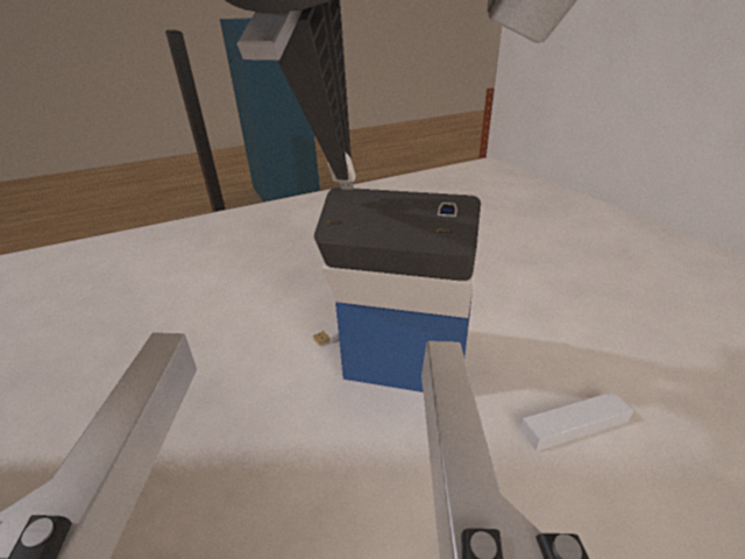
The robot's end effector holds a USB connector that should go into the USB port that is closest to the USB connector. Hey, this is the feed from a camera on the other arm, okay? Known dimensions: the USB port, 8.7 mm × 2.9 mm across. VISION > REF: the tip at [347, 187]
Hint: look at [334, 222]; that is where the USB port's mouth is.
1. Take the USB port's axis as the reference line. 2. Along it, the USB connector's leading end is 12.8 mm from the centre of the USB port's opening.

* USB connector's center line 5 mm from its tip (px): [345, 181]
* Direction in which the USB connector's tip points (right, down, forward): [0.18, 0.56, 0.81]
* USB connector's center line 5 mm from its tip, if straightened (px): [345, 181]
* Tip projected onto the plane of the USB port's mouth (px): [351, 202]

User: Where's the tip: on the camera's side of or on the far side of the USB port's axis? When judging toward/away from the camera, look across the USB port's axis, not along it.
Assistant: Far side

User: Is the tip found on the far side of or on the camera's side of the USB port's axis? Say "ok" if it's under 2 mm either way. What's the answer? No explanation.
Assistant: Far side

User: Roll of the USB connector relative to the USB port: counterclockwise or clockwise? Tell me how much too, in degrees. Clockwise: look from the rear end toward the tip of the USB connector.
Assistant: 0°

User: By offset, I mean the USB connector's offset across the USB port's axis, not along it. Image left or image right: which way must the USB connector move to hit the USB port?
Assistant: Image left

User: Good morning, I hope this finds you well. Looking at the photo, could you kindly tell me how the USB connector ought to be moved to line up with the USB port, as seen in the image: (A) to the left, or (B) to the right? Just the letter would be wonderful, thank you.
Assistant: A

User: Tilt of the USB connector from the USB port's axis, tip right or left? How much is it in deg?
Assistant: Hard to tell from this view: somewhere between 13° left and 17° right. A closer look or another angle would help.

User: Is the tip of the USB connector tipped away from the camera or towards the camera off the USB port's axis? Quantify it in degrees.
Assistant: Unclear from this view: somewhere between 19° towards and 12° away. A closer look or another angle would help.

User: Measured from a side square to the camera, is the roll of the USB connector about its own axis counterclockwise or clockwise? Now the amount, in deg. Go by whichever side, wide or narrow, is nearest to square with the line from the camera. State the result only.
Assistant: Clockwise, 26°
